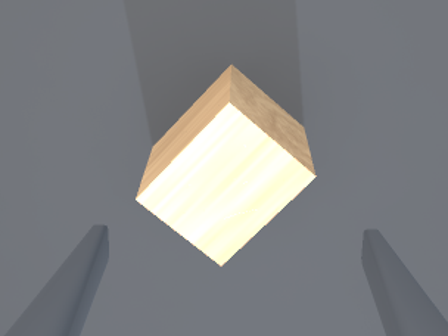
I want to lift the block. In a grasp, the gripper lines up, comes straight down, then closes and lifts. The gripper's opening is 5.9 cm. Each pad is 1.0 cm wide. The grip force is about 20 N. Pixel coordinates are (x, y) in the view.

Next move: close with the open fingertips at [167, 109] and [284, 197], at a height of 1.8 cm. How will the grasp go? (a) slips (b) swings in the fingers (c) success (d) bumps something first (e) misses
c
